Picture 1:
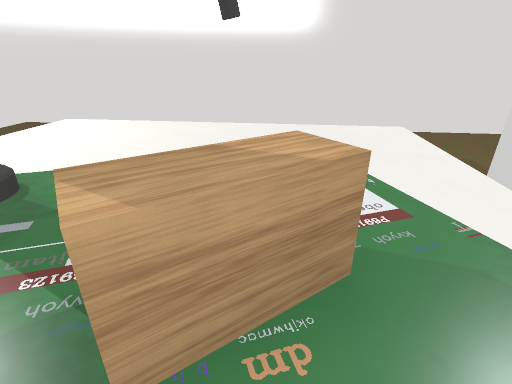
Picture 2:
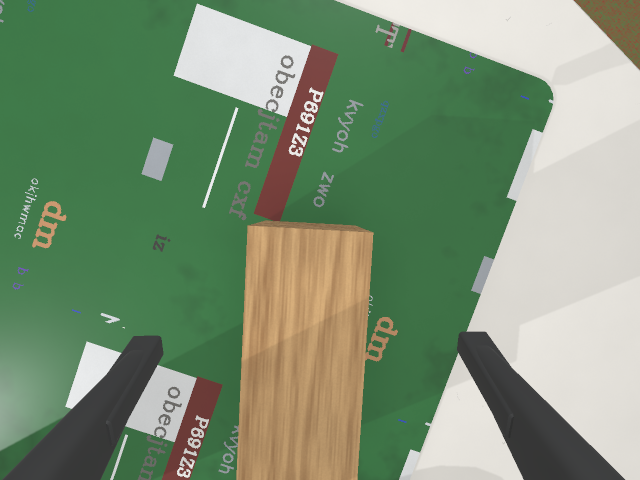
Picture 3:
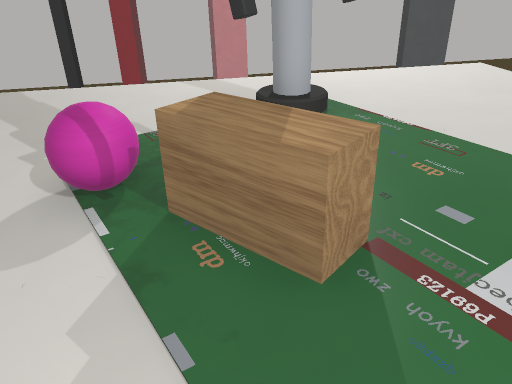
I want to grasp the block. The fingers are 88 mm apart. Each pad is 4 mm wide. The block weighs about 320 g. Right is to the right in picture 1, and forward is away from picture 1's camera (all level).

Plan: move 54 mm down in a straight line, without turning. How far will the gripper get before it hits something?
All the way
